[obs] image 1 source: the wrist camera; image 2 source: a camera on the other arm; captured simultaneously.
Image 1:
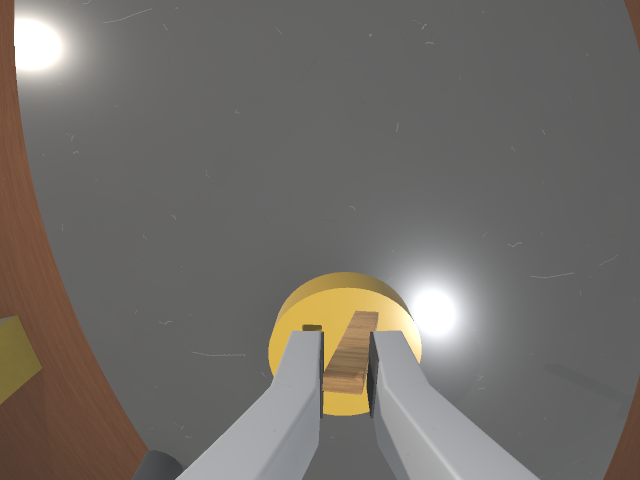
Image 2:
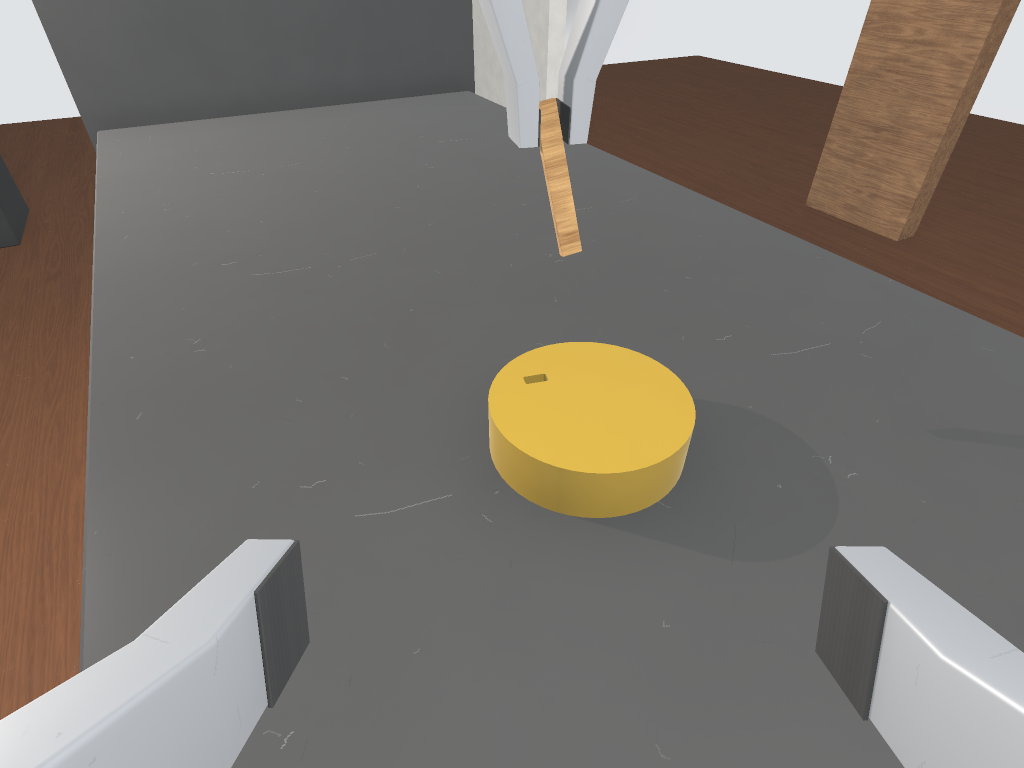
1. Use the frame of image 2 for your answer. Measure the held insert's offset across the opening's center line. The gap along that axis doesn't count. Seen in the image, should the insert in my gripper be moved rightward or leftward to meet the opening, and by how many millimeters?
Leftward, 14.2 mm

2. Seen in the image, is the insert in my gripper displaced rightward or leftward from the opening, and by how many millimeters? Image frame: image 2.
Rightward, 14.2 mm

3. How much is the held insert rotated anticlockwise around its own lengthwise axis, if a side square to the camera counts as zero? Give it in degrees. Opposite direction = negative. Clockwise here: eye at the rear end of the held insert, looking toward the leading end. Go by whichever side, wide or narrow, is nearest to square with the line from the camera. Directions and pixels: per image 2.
16

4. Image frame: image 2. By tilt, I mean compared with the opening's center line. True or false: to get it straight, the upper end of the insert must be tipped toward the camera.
True

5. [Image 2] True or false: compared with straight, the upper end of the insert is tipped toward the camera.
False
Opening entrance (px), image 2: (535, 378)

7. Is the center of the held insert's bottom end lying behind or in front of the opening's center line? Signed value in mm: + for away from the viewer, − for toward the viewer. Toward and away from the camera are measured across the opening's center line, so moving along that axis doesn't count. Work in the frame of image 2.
40.4

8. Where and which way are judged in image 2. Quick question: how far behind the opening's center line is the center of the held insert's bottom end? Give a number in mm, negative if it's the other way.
40.4
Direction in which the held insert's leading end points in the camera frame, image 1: [0.21, -0.04, 0.98]

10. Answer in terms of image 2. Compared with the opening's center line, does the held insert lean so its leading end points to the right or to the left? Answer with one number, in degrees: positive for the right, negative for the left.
14

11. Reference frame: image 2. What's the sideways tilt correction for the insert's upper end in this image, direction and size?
Right, 14°
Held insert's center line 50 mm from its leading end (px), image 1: (352, 356)
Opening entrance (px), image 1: (312, 329)
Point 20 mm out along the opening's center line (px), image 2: (536, 345)
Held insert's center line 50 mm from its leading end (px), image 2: (552, 149)
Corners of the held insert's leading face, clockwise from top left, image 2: (559, 255), (579, 249), (582, 251), (562, 257)
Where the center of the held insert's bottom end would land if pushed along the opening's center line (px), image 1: (358, 278)
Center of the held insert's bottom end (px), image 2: (571, 253)

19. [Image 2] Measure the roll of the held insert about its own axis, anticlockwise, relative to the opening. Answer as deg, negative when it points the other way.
0
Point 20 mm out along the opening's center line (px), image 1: (310, 345)
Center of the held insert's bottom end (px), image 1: (366, 316)
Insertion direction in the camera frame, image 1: [0.03, -0.23, 0.97]
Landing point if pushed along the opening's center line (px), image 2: (565, 336)
